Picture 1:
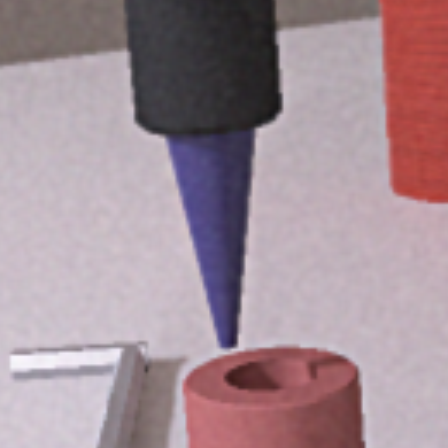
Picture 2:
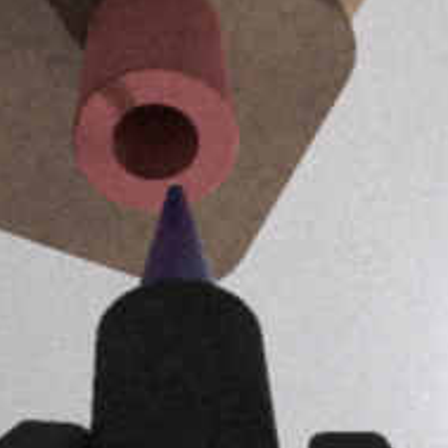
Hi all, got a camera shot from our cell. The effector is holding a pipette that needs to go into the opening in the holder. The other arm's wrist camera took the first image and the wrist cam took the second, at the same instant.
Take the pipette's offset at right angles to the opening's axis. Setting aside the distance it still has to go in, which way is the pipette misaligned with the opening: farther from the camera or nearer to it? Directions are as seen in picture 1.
Nearer
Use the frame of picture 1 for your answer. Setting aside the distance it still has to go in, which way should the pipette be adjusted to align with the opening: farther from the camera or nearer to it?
Farther
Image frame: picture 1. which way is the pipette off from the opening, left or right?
left
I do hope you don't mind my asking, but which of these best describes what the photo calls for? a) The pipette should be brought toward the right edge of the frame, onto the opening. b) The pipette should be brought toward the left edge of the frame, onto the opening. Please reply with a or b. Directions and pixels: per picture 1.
a
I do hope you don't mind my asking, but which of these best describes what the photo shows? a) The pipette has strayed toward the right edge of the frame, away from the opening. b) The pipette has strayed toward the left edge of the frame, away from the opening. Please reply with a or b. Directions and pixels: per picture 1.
b
